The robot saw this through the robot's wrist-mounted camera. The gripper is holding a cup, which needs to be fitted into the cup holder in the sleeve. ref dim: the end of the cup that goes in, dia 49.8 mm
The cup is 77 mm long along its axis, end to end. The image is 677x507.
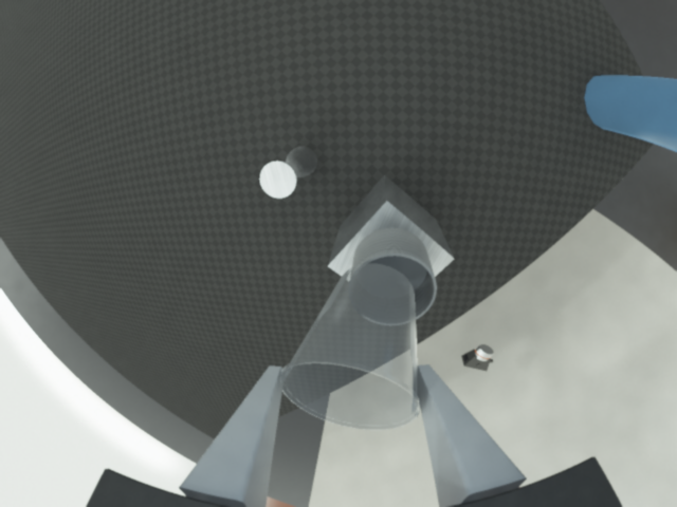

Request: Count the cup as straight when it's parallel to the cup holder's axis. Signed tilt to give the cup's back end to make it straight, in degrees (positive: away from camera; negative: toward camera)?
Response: -7°
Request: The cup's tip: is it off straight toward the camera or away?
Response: Toward, by 7°.
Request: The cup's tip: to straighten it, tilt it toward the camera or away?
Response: Away, by 7°.
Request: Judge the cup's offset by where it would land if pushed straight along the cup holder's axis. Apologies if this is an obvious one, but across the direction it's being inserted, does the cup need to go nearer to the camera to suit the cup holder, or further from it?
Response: further
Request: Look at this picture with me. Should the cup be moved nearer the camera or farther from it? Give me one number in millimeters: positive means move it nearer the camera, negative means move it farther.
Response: -2.2 mm
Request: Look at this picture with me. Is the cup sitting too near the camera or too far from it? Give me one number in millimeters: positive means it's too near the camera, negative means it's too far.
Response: +2.2 mm
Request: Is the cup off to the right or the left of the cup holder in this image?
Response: The left
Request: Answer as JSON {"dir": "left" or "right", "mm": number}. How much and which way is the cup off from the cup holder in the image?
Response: {"dir": "left", "mm": 11.1}
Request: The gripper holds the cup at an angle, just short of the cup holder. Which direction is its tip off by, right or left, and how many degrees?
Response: Right, 9 degrees
